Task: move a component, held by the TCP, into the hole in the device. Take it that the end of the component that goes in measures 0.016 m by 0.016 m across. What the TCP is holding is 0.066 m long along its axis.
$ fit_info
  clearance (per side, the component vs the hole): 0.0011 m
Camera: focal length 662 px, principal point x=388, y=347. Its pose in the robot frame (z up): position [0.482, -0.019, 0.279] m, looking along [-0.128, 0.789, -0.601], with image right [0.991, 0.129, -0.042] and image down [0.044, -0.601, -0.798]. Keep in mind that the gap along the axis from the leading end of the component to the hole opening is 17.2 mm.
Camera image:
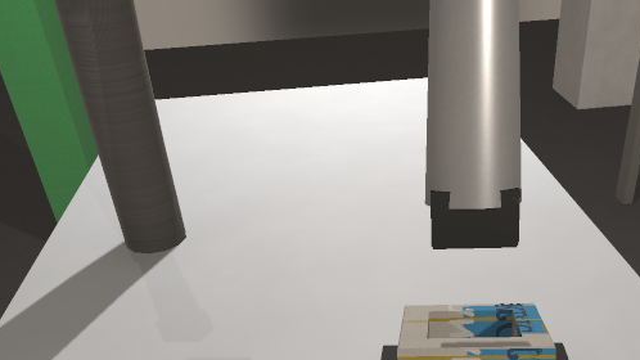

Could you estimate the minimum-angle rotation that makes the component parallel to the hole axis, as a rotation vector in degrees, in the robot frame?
[0, 0, 0]

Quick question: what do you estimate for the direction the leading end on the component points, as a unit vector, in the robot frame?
[0.04, -0.29, -0.96]

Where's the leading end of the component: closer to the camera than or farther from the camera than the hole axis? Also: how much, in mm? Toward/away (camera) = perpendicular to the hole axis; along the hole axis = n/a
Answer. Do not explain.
closer, 1 mm

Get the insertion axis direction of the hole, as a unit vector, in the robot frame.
[0.04, -0.29, -0.95]

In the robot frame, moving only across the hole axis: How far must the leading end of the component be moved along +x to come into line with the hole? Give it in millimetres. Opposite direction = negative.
0

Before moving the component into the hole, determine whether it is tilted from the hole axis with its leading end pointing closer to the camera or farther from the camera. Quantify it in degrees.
farther, 0.1°

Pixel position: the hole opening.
x=472, y=323

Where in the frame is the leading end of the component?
x=472, y=240

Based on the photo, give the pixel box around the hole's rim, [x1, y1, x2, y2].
[427, 309, 522, 338]

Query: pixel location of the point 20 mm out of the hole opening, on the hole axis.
x=472, y=225

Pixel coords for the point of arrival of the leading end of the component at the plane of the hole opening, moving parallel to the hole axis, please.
x=472, y=324

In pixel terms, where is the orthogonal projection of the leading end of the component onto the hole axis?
x=472, y=239
